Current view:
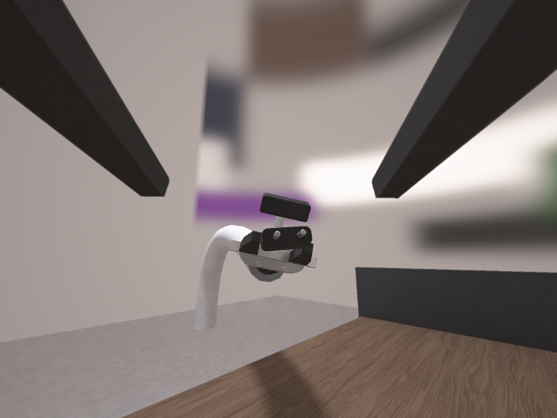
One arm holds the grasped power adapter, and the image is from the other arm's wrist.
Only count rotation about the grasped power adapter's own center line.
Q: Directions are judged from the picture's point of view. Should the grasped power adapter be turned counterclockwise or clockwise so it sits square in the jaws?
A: Clockwise
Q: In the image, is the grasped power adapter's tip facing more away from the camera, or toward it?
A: Toward
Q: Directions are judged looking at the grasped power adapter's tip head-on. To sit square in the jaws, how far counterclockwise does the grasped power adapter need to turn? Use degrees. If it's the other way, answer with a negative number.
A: -16
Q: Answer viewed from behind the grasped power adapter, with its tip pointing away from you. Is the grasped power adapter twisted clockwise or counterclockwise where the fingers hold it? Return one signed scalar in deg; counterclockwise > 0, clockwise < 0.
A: -16
